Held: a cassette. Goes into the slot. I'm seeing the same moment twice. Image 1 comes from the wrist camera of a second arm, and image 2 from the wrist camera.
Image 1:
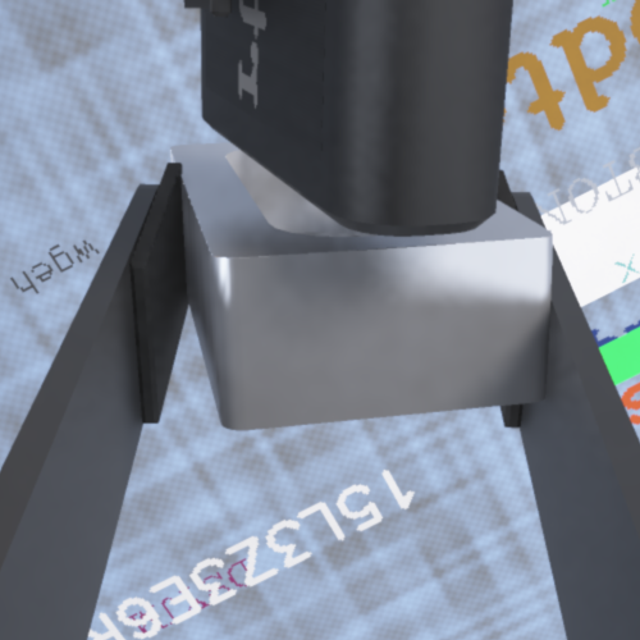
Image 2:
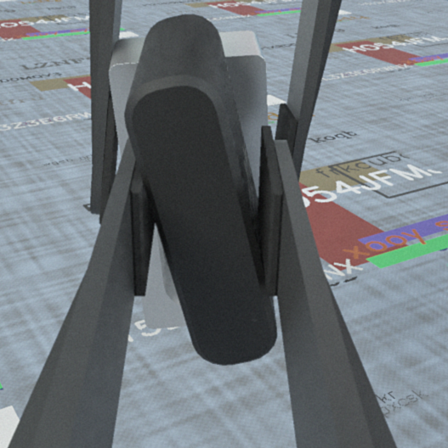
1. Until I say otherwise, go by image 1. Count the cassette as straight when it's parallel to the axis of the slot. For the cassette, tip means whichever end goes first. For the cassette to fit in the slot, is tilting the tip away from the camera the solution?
No

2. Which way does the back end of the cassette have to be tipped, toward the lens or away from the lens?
Away from the lens

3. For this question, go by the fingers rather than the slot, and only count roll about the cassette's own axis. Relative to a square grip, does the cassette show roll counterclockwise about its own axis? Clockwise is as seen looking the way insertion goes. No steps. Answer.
Yes

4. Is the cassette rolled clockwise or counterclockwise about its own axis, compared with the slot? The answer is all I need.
Counterclockwise

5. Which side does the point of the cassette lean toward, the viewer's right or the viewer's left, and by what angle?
The viewer's left, 3.1°

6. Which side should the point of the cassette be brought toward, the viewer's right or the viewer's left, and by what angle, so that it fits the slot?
The viewer's right, 3.1°

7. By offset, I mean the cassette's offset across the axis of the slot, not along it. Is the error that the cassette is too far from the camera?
No

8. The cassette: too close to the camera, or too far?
Too close
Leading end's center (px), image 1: (327, 167)
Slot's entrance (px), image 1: (328, 181)
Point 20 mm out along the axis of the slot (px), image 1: (323, 0)
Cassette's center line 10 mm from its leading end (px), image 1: (330, 65)
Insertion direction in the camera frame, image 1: [0.01, 0.95, 0.31]
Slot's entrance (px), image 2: (198, 205)
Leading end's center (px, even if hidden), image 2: (207, 142)
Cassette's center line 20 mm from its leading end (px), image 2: (207, 182)
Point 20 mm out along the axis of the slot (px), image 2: (201, 255)
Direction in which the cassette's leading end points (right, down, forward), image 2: [-0.07, -0.47, 0.88]
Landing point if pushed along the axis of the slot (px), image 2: (206, 132)
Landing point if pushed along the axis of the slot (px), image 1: (328, 212)

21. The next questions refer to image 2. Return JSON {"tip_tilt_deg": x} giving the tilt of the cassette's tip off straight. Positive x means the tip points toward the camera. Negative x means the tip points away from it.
{"tip_tilt_deg": -3.4}

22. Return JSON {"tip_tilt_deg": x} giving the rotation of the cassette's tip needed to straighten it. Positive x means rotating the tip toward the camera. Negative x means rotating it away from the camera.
{"tip_tilt_deg": 3.4}
